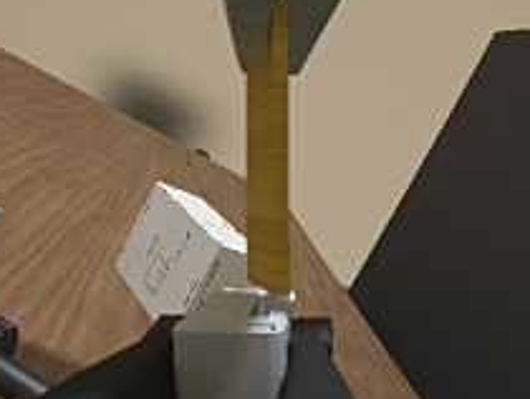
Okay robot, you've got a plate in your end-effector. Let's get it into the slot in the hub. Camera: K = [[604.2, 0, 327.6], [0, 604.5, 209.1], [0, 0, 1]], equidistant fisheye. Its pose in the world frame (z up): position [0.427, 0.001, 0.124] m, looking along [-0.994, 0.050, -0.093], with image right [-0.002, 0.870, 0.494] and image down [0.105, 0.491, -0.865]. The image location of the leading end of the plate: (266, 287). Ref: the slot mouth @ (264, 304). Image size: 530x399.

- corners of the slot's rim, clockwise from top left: (262, 294), (279, 294), (268, 317), (246, 317)
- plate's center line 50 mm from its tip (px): (264, 81)
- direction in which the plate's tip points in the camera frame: [0.01, 1.00, 0.02]
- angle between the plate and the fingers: 31°
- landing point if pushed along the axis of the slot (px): (266, 301)

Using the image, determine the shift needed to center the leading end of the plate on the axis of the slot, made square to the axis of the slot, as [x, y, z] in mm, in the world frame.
[4.2, -0.2, 0.3]

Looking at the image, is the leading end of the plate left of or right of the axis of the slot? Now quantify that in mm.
right, 0.5 mm

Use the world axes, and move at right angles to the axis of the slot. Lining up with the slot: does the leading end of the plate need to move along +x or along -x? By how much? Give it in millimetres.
Can't tell exactly from this view: somewhere between 6.0 mm -x and 7.0 mm +x. A closer look or another angle would help.

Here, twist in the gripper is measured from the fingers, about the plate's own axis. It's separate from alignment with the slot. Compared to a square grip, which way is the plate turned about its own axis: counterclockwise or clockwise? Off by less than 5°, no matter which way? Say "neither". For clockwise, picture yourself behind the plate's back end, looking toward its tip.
neither

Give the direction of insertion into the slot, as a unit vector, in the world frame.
[0.09, 0.49, -0.87]

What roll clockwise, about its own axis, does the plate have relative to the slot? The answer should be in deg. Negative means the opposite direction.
-19

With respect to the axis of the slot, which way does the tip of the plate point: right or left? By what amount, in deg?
right, 1°

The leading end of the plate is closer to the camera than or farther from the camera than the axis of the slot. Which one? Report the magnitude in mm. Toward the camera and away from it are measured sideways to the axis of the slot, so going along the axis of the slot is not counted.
Hard to tell from this view: somewhere between 4.0 mm closer and 11.0 mm farther. I'd look again from closer, or from another side.

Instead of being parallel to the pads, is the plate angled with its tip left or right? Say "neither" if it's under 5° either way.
neither
